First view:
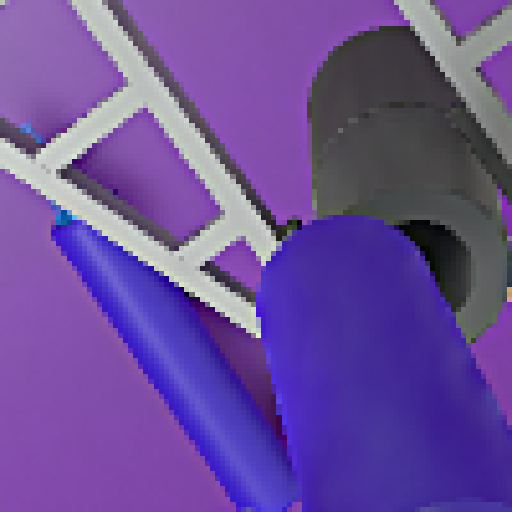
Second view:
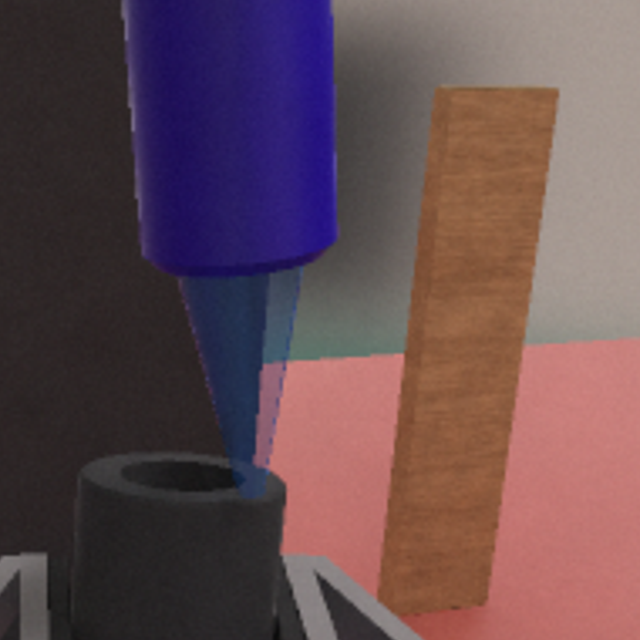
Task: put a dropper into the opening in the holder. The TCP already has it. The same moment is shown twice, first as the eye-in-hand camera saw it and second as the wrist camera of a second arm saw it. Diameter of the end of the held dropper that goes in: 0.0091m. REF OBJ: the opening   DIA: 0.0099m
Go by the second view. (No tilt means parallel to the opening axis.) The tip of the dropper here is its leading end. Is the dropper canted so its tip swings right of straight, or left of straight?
Right
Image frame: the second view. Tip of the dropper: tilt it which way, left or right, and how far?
7° to the left
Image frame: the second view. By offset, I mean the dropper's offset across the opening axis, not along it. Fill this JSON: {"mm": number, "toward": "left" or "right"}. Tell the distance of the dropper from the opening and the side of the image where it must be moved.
{"mm": 5.3, "toward": "left"}
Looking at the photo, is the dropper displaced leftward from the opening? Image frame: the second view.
No
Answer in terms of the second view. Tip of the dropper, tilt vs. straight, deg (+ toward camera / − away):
-6°
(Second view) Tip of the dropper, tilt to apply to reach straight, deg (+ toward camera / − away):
6°
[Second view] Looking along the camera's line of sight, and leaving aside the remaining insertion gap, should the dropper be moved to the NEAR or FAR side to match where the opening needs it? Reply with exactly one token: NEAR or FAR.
FAR
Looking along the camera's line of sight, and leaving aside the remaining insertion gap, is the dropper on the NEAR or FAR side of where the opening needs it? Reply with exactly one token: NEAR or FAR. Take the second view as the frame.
NEAR
